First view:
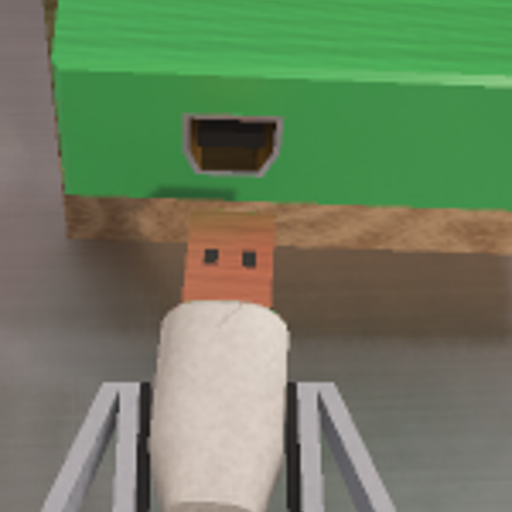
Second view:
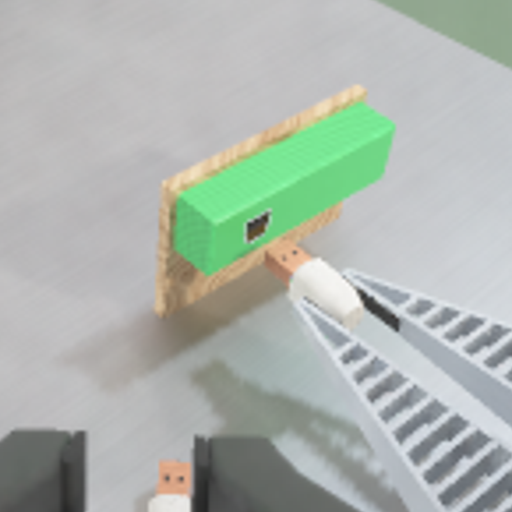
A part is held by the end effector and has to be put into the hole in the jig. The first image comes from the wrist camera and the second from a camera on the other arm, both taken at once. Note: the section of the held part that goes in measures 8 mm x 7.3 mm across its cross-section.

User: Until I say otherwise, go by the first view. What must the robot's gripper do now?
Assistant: Tilt the part's rear end 3 deg right, pivoting on its tip. Twist it 2 deg clockwise, as seen from its rear end. Shift the part 5 mm to the near side. Then slide it straight in.
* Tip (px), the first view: [233, 233]
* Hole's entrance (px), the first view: [231, 146]
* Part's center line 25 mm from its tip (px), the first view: [215, 463]
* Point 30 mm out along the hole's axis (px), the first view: [228, 418]
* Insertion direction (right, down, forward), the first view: [0.01, -0.85, 0.53]
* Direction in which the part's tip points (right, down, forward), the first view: [0.07, -0.84, 0.53]
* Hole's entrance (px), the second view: [257, 227]
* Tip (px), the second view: [274, 253]
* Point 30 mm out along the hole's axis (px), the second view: [336, 289]
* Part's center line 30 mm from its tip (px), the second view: [350, 318]
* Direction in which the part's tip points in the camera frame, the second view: [-0.59, -0.62, 0.51]
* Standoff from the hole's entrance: 7 mm
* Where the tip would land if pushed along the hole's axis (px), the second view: [256, 239]
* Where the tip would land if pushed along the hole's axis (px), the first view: [233, 175]

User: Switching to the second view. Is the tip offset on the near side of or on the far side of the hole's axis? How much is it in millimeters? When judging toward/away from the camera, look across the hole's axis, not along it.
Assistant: Far side, 4 mm
